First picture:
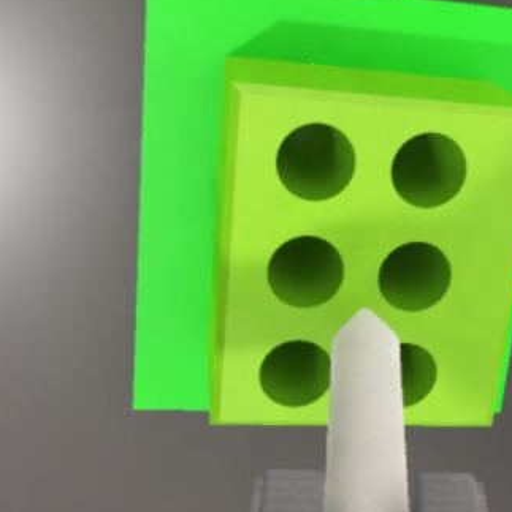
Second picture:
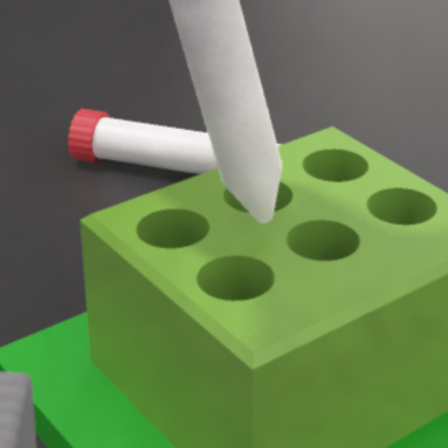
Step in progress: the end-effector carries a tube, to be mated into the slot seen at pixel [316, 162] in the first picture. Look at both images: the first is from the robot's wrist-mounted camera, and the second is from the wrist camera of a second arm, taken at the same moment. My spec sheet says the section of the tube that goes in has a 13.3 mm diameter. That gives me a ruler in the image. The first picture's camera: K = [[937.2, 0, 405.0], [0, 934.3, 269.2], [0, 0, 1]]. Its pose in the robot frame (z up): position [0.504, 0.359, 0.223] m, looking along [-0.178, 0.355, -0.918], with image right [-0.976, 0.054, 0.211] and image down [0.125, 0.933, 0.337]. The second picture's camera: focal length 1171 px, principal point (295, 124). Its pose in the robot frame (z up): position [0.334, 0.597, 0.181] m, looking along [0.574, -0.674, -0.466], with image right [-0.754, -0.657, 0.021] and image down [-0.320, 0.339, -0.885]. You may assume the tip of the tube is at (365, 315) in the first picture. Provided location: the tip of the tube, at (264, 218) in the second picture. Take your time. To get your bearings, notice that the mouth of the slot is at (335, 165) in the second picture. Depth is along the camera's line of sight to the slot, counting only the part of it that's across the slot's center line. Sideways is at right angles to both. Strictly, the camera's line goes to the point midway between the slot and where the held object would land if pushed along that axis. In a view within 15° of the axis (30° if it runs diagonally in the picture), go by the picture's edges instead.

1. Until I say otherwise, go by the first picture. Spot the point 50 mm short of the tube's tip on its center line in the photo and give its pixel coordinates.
(366, 479)
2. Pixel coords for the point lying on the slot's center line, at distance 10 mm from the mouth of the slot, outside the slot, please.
(322, 174)
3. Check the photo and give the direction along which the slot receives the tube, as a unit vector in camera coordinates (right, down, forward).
[-0.21, -0.34, 0.92]
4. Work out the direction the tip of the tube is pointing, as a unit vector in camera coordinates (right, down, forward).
[-0.04, -0.50, 0.87]
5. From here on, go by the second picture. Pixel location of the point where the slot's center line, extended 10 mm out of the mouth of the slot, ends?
(337, 128)
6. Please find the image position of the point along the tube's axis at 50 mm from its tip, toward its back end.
(206, 10)
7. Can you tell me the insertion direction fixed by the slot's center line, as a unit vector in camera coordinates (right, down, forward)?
[-0.02, 0.88, 0.47]
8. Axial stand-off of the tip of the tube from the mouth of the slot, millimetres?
3 mm
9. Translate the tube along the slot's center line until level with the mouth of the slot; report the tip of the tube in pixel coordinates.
(264, 230)
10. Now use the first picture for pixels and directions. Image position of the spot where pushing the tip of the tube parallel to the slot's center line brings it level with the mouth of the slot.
(362, 309)
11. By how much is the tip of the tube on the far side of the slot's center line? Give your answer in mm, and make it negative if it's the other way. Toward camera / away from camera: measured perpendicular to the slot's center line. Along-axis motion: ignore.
33
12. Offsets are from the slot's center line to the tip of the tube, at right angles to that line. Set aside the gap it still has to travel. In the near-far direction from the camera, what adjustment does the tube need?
Move it nearer the camera.
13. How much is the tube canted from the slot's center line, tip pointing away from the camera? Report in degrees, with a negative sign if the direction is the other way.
-5
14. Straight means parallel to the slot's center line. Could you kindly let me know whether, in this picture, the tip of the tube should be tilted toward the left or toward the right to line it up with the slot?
The tip should be tilted toward the left.
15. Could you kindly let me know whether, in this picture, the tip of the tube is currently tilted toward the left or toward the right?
The tip is tilted toward the right.
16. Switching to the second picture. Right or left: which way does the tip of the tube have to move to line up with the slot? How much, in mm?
Right, 16 mm
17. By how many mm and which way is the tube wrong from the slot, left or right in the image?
16 mm left
